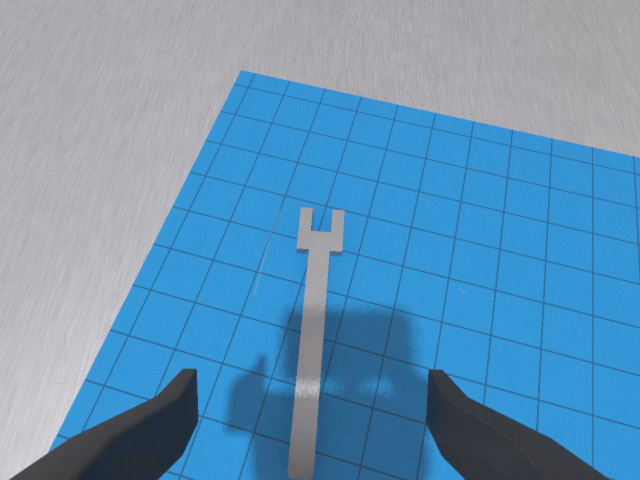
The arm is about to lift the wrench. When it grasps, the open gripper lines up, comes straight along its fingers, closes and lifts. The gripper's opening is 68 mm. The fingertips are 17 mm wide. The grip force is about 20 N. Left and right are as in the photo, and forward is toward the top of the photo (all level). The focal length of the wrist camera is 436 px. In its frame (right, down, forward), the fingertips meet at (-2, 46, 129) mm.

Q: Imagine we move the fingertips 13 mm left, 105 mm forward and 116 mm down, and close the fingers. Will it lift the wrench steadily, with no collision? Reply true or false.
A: true

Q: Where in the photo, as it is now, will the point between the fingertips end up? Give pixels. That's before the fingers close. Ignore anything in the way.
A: (294, 245)

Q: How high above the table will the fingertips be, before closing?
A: 8 mm

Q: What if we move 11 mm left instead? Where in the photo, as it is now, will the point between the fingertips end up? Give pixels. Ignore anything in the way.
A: (276, 396)

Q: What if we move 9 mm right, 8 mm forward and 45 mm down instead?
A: (334, 388)

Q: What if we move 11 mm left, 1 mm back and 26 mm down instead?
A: (281, 408)

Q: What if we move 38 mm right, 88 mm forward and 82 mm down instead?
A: (381, 247)

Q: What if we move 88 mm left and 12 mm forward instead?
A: (27, 354)

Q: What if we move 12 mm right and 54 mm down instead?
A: (341, 412)

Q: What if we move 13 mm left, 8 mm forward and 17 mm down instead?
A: (275, 377)
